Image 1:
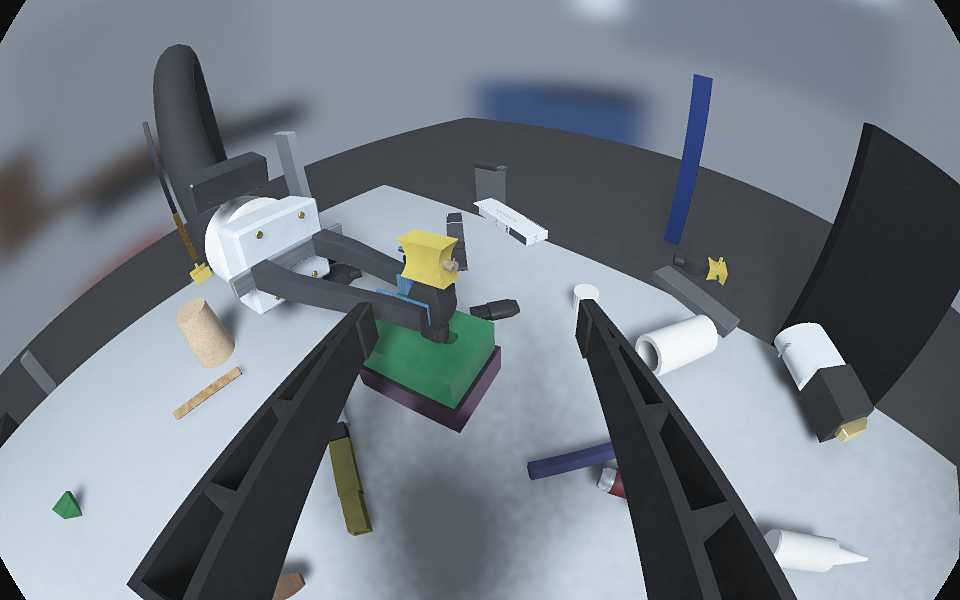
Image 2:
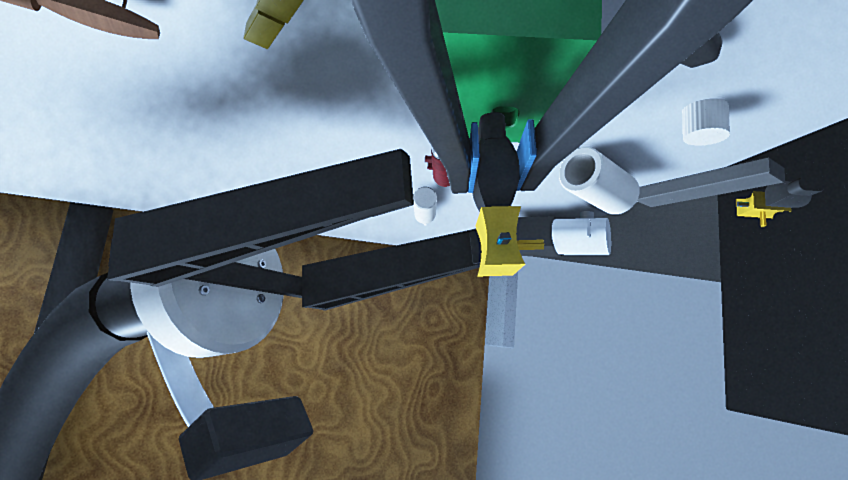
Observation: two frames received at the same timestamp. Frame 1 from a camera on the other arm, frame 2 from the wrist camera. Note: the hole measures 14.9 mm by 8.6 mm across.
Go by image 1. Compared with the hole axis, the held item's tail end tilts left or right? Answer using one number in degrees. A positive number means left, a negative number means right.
-4

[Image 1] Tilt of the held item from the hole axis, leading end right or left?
Left

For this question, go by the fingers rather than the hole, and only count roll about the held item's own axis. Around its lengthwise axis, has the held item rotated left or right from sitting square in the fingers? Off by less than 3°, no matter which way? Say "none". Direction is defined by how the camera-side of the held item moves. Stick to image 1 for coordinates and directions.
none

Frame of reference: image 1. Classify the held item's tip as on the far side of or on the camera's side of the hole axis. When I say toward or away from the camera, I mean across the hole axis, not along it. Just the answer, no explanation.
Camera's side

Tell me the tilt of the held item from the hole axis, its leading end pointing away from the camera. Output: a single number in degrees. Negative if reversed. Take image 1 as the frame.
-5

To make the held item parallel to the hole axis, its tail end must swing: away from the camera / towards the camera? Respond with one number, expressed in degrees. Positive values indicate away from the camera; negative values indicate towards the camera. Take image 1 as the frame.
-5

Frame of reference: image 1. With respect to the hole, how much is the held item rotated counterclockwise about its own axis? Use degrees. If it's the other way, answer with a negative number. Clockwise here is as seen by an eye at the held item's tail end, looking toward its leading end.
-1

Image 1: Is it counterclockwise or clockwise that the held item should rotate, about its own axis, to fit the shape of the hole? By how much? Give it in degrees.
1° counterclockwise

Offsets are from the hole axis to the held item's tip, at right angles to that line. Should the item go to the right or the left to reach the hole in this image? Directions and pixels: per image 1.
The right

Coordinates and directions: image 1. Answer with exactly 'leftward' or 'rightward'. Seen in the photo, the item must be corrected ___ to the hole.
rightward
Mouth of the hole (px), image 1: (443, 334)
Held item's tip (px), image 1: (435, 335)
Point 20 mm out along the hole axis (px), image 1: (438, 304)
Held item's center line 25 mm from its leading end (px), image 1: (431, 292)
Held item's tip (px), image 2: (490, 122)
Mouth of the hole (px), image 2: (504, 117)
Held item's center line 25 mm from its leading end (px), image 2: (495, 193)
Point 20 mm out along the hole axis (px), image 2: (500, 172)
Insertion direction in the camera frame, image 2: [0.10, -0.97, 0.21]
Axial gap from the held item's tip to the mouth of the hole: 2.8 mm
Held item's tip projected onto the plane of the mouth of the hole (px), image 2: (491, 114)
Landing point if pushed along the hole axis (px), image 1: (435, 339)
